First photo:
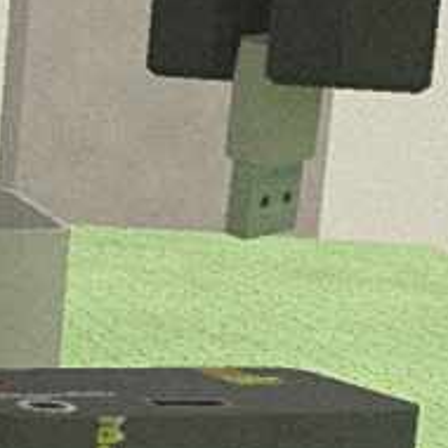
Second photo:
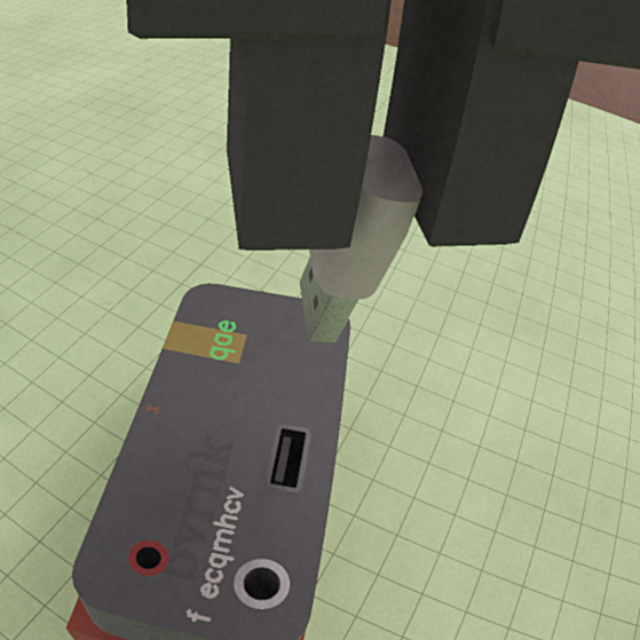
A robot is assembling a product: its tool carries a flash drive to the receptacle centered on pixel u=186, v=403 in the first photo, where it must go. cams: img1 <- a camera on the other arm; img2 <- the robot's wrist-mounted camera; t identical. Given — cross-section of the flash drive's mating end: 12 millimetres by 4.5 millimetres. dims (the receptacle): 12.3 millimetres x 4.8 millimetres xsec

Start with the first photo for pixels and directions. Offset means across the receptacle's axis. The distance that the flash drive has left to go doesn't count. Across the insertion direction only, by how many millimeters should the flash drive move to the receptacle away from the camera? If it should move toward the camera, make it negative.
-7 mm
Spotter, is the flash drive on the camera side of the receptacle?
No
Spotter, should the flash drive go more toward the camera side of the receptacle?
Yes
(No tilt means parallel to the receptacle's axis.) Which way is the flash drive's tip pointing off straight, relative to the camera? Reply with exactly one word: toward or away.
away
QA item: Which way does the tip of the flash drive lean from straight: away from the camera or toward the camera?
The tip leans 11° away from the camera.
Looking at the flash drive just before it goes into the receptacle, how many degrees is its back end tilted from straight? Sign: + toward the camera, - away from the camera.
+11°
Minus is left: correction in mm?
-9 mm
